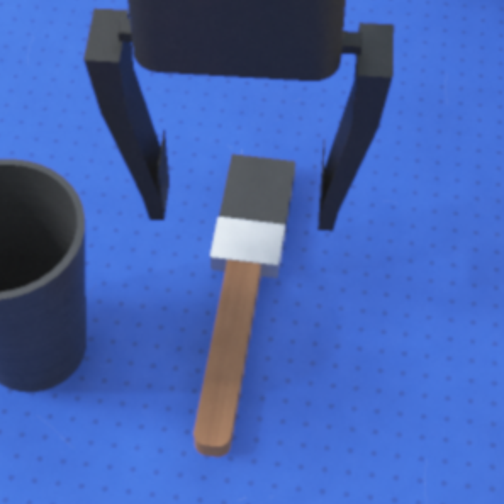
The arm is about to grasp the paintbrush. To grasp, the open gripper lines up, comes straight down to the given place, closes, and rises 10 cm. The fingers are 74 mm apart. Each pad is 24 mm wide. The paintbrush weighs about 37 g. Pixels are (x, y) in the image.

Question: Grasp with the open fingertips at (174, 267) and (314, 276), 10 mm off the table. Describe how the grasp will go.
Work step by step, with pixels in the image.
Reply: Way in: clear.
The fingers overlap it by 3 mm from their tips.
Width at the pads: 36 mm
Once gripped, the pads press on it head-on.
Weight: about 37 g
Center of mass: (242, 274), 2 mm horizontally from the middle of where it's gripped
The pads can hold that.
Answer: It's held firmly, and lifts cleanly.
